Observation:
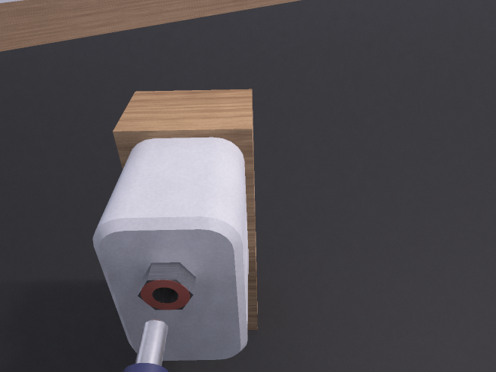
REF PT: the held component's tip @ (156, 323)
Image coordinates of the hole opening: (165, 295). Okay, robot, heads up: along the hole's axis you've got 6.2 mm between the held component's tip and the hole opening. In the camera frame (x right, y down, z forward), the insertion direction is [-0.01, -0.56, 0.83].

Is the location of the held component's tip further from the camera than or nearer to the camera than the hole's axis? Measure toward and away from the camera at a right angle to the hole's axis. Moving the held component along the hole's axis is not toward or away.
Further
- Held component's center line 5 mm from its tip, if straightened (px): (151, 345)
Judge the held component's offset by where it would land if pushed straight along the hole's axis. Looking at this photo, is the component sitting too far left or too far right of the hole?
It's sitting too far left.
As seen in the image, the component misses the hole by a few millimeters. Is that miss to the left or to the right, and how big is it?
To the left, 0.7 mm
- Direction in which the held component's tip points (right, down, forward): [-0.03, -0.56, 0.83]
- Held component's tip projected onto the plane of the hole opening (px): (161, 299)
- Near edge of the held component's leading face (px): (157, 319)
